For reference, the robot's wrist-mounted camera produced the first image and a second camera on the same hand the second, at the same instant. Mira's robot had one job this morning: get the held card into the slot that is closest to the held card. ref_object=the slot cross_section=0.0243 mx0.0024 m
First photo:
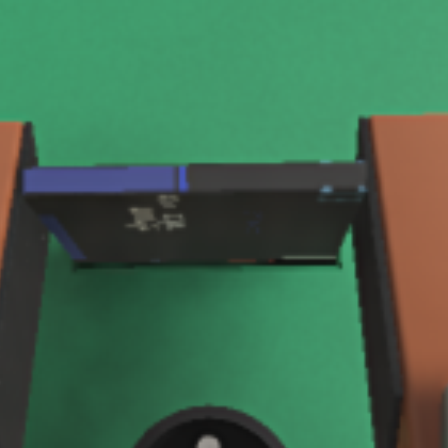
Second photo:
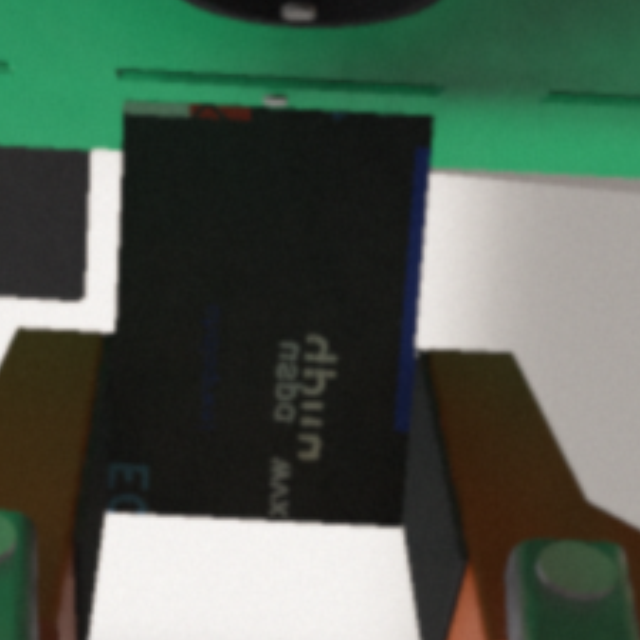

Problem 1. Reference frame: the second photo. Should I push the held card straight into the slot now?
Yes. It's lined up and straight, so push it straight in.
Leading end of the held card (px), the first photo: [205, 250]
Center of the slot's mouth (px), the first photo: [206, 253]
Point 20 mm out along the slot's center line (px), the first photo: [199, 214]
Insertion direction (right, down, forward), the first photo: [0.03, 0.25, 0.97]
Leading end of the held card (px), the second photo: [278, 109]
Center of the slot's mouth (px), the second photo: [279, 82]
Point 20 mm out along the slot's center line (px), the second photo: [263, 346]
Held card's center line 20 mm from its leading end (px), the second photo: [262, 371]
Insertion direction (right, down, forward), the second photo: [0.05, -0.99, -0.16]
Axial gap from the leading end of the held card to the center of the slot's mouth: 2.0 mm
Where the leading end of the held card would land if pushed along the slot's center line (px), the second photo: [279, 82]
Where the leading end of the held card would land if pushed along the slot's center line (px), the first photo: [205, 253]
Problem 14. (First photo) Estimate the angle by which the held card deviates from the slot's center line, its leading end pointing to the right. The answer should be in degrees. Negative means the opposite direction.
0
